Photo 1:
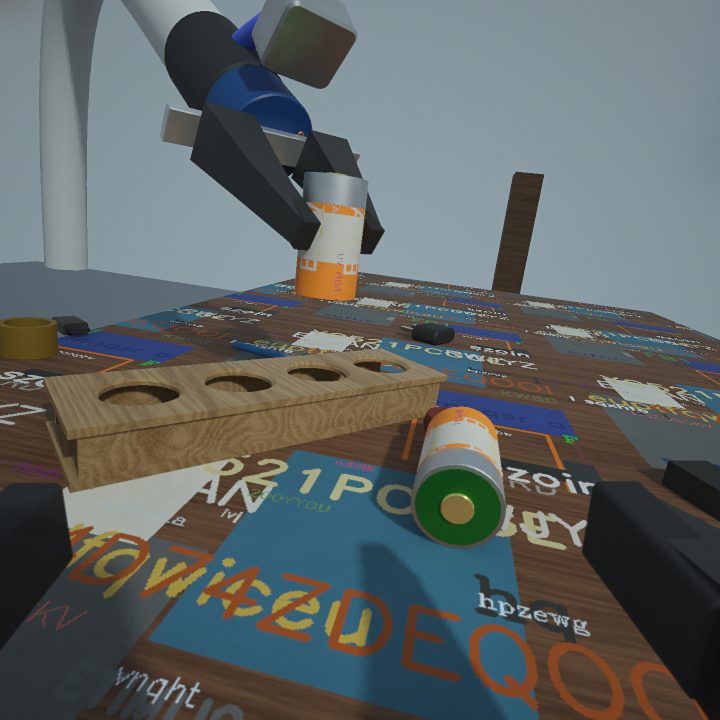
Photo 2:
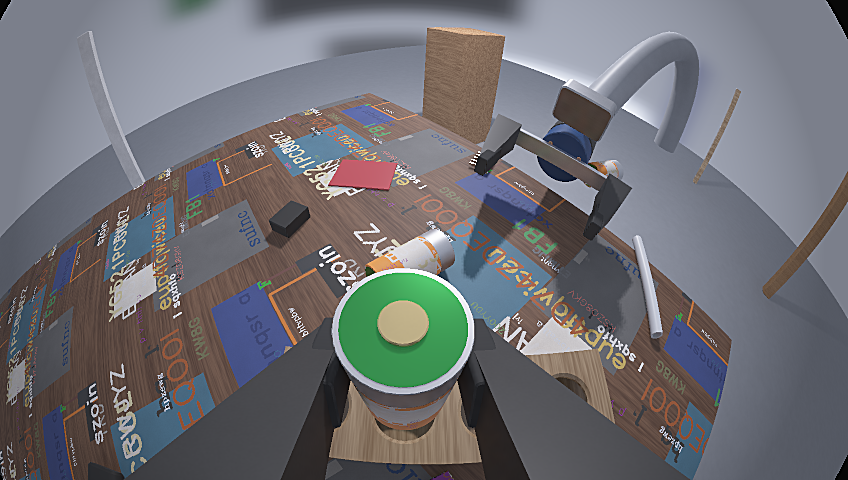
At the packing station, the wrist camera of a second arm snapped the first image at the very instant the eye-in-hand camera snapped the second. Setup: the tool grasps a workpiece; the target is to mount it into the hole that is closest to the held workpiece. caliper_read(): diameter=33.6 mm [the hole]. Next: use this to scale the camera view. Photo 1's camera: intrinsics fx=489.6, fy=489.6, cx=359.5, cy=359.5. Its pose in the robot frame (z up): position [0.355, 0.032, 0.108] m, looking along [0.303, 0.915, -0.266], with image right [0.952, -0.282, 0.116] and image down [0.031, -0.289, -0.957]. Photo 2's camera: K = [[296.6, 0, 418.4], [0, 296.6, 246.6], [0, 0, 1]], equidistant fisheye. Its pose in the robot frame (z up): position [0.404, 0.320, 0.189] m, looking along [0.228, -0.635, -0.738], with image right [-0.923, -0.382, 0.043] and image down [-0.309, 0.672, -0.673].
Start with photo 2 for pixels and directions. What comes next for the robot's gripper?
It's lined up and straight, so slide it straight in.
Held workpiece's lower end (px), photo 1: (324, 295)
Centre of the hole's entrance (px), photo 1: (316, 370)
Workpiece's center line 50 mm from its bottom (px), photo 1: (334, 199)
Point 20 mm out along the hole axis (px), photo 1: (320, 336)
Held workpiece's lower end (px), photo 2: (404, 391)
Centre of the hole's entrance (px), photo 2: (404, 410)
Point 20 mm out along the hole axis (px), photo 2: (404, 403)
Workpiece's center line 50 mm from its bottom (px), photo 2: (403, 343)
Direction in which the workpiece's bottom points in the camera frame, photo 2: [-0.04, 0.67, 0.74]
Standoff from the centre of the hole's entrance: 43.2 mm
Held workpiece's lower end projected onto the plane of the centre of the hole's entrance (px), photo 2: (404, 410)
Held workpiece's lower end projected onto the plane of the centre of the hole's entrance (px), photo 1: (317, 370)
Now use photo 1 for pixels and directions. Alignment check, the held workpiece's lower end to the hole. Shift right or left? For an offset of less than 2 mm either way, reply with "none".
none
